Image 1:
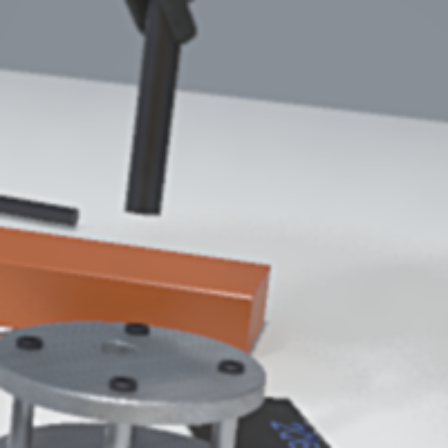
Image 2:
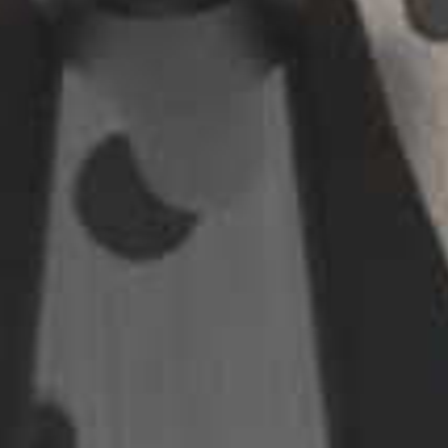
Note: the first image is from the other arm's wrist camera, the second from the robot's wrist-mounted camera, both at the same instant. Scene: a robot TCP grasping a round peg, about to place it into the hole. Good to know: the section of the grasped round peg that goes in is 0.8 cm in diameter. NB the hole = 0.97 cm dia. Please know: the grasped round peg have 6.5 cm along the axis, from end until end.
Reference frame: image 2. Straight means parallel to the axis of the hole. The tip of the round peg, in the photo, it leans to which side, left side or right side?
right

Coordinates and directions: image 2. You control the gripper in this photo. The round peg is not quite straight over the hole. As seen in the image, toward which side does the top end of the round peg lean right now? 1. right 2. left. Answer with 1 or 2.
2

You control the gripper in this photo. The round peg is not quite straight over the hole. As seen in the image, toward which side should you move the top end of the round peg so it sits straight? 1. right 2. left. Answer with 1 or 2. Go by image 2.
1

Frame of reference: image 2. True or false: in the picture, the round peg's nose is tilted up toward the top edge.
False

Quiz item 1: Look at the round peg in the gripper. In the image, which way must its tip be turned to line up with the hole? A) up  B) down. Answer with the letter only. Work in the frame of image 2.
A

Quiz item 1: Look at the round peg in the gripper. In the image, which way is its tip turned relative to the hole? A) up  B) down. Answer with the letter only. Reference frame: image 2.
B

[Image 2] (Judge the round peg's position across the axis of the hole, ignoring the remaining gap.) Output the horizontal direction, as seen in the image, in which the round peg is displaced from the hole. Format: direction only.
right

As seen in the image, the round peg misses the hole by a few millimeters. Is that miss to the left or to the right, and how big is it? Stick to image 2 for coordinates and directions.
To the right, 4.2 mm

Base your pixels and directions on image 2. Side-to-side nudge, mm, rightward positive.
-4.2 mm
